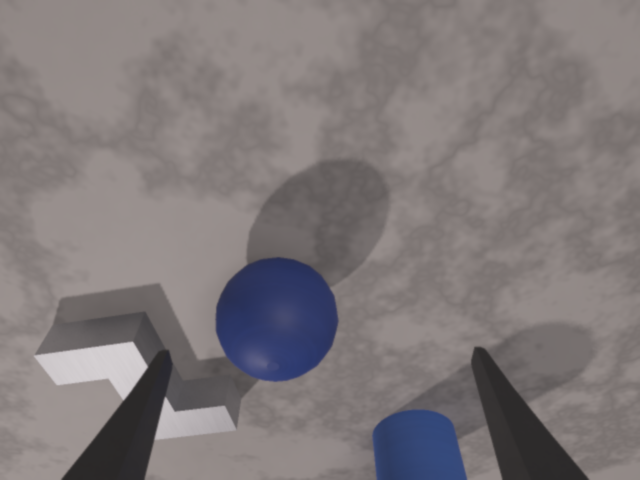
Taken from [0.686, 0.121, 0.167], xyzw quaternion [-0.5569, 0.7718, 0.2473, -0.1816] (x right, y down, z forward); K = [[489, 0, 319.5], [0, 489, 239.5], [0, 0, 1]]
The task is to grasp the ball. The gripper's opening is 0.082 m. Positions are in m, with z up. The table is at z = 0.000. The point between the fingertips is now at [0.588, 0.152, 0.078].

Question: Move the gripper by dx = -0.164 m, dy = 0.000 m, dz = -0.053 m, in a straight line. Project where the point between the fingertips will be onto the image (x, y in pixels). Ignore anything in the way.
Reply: [413, 471]

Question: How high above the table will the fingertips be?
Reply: 0.024 m

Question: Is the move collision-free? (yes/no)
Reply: yes
